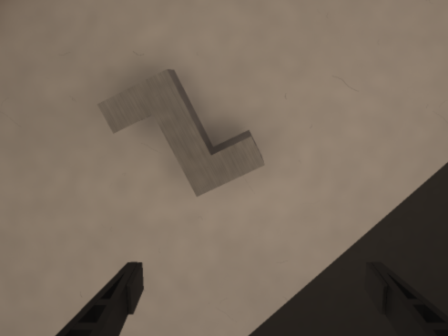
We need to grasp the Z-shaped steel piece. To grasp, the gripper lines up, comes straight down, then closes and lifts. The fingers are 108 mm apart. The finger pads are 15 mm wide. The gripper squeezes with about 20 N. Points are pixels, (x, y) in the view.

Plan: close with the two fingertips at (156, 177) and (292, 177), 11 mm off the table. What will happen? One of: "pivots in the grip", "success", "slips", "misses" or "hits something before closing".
slips
